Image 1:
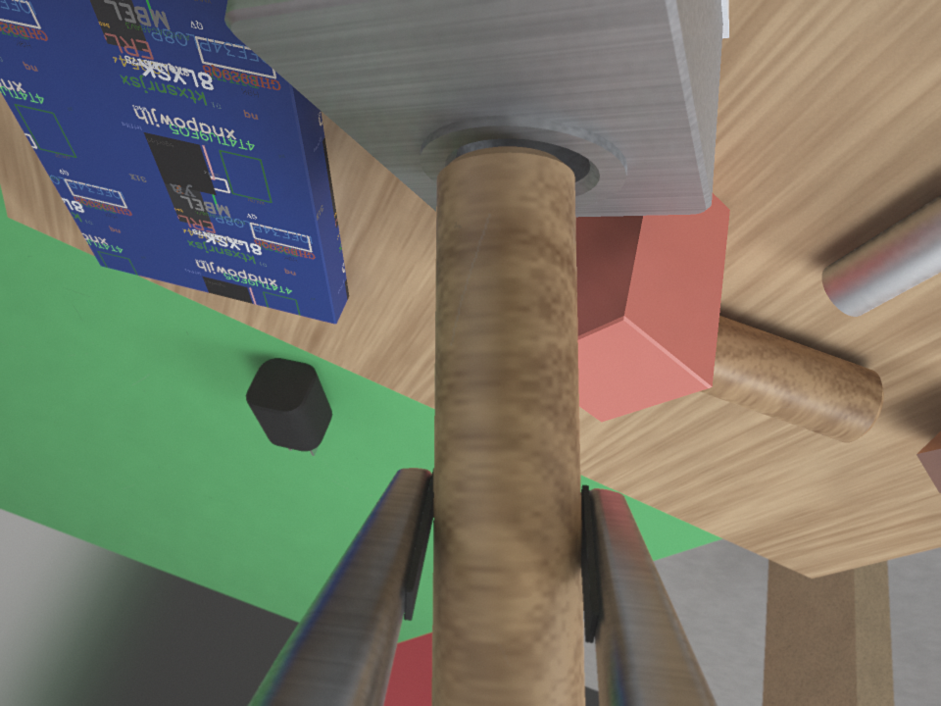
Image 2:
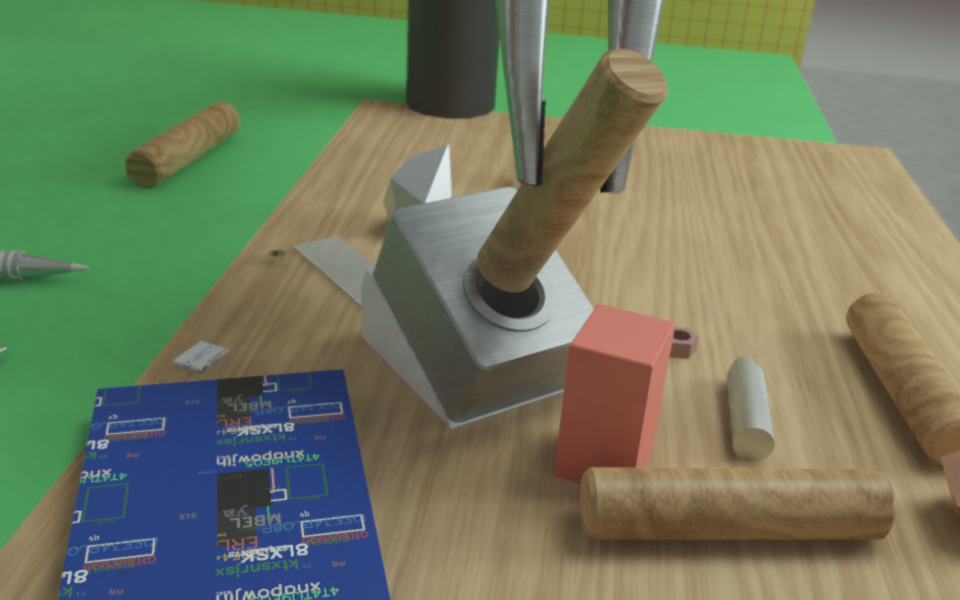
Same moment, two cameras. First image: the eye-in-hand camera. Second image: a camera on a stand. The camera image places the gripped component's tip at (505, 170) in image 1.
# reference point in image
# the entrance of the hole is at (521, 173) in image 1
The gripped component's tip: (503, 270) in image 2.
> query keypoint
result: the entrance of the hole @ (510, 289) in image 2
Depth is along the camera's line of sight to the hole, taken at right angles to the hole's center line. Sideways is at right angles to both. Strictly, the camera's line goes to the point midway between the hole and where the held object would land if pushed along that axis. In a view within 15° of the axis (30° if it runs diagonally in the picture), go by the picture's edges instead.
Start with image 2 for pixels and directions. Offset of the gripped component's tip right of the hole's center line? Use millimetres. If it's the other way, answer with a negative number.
-6.5
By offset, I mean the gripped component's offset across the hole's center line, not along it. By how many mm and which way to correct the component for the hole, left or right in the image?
6.5 mm right
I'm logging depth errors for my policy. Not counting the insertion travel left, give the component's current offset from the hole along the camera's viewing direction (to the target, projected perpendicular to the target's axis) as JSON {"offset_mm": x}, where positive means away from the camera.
{"offset_mm": 5.1}
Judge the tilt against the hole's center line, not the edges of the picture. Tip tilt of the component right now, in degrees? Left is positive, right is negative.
+5°
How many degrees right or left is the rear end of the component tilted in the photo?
5° right.
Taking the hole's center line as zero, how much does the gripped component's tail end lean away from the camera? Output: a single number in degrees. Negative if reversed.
+3
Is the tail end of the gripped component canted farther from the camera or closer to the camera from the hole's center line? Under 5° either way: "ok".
ok
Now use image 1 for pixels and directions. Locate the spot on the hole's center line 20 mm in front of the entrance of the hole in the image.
(511, 270)
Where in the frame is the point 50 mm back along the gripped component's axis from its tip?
(506, 439)
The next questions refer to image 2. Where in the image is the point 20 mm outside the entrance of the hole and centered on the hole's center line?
(526, 259)
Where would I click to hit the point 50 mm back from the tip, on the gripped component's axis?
(556, 191)
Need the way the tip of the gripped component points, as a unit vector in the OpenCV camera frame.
[-0.39, 0.58, 0.72]
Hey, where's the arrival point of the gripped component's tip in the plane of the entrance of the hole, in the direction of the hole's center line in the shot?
(501, 274)
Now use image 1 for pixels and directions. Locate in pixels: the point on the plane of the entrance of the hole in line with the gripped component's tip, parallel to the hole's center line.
(507, 155)
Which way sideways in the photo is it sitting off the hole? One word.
left
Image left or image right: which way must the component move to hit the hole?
Image right
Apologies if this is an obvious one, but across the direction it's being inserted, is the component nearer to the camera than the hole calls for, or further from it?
nearer
